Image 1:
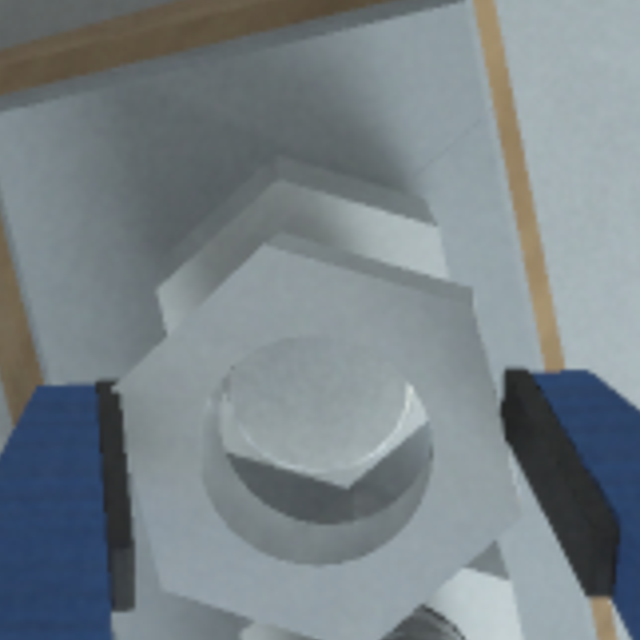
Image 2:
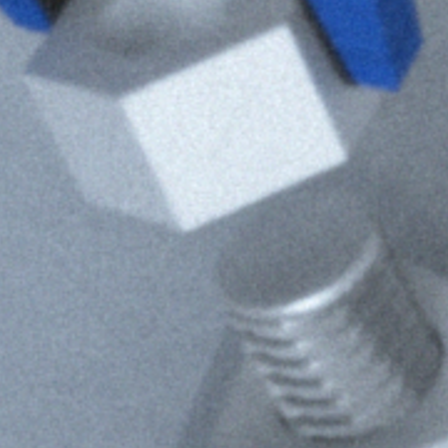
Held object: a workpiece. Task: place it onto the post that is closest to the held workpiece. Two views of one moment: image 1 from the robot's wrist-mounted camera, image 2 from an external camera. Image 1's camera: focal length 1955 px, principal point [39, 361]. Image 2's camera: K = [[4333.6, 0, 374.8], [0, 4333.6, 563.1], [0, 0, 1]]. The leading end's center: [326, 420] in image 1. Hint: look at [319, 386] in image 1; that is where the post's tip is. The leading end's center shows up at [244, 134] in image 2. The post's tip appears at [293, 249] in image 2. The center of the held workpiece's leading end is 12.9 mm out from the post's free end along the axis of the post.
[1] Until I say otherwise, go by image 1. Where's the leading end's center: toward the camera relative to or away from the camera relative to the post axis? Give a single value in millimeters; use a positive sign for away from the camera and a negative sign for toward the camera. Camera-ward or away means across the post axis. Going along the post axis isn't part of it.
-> -1

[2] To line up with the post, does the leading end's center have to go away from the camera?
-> Yes

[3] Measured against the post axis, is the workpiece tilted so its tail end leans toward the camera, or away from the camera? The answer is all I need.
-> Toward

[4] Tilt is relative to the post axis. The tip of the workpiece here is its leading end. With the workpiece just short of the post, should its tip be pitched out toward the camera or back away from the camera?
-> Out toward the camera

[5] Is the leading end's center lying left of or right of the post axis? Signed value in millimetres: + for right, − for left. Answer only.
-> 0

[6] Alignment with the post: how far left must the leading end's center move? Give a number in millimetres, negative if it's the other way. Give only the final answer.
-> 0

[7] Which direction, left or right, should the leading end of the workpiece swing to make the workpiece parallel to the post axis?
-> Left

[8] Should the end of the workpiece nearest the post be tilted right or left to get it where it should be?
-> left
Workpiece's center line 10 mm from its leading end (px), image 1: [317, 442]
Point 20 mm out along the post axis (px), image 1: [329, 463]
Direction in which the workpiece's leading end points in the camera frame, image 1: [0.21, -0.13, 0.97]
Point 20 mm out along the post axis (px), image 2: [206, 81]
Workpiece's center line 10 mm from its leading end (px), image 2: [199, 36]
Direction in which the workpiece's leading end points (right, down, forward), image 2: [0.37, 0.77, 0.52]
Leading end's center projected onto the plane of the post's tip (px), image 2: [300, 241]
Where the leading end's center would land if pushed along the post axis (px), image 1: [320, 373]
